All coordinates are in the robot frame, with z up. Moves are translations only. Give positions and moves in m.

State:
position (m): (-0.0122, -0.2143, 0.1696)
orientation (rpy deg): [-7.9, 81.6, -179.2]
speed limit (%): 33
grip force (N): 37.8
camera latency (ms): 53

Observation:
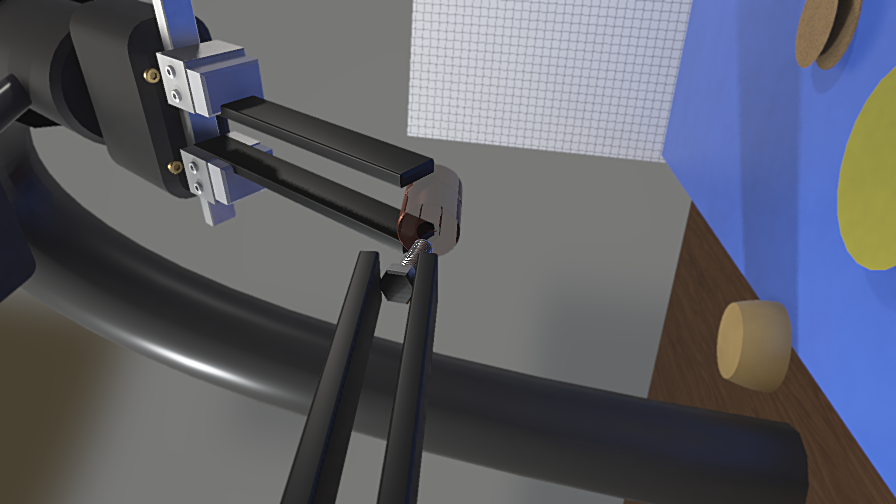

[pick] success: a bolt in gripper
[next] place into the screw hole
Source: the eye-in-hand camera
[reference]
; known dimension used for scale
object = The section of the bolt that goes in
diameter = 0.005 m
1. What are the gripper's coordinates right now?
(-0.0122, -0.2143, 0.1696)
